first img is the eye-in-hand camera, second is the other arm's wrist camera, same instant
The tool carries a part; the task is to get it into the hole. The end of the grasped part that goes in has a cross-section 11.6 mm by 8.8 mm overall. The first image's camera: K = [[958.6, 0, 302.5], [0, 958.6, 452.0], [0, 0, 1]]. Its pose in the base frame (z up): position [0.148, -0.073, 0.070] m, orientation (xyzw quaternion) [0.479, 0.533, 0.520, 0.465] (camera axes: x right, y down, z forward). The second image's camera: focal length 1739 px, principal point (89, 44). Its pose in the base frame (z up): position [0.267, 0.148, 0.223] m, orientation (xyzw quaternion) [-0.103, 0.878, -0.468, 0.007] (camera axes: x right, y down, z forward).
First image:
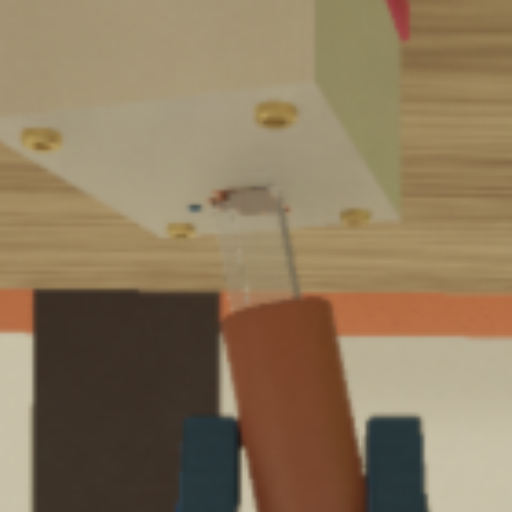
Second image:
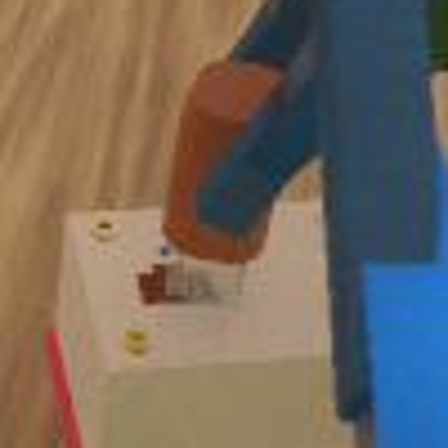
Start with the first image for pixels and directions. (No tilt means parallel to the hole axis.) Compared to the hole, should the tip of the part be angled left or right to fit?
Right.
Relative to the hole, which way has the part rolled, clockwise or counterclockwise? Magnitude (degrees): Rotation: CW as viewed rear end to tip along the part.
clockwise, 18.1 degrees
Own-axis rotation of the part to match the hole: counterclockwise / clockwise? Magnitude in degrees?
counterclockwise, 18.1 degrees
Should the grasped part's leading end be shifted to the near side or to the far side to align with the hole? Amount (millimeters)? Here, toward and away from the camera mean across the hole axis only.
far side, 4.3 mm
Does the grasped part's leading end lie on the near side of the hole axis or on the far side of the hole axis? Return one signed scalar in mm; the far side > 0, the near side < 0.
-4.3
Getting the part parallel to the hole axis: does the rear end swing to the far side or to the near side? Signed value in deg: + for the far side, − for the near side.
1.3
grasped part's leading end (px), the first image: (253, 201)
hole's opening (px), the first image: (253, 201)
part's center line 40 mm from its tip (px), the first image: (310, 501)
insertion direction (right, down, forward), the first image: [0.00, -1.00, 0.03]
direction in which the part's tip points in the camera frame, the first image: [-0.19, -0.98, 0.04]
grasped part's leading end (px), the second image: (202, 285)
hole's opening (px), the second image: (175, 287)
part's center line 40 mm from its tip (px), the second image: (236, 119)
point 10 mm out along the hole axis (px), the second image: (182, 240)
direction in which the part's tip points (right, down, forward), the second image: [-0.08, 0.70, 0.70]
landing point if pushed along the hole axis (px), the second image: (201, 291)
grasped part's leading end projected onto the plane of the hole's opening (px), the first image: (253, 192)
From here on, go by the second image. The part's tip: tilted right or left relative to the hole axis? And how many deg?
left, 1.4 degrees
